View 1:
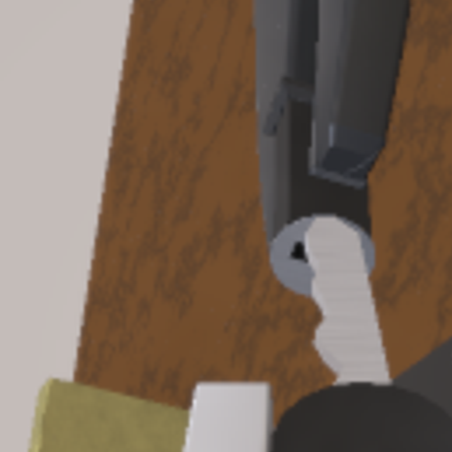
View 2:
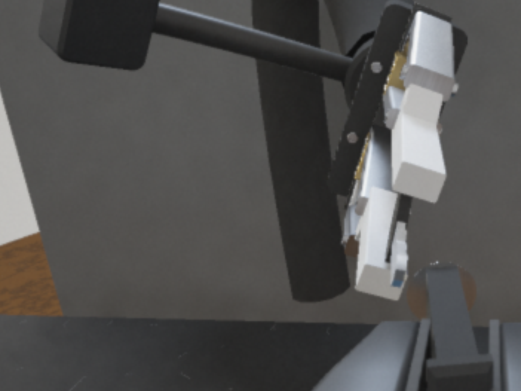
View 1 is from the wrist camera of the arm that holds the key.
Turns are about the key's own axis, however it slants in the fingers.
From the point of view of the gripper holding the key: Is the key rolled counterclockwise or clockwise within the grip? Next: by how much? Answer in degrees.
6.9 degrees clockwise
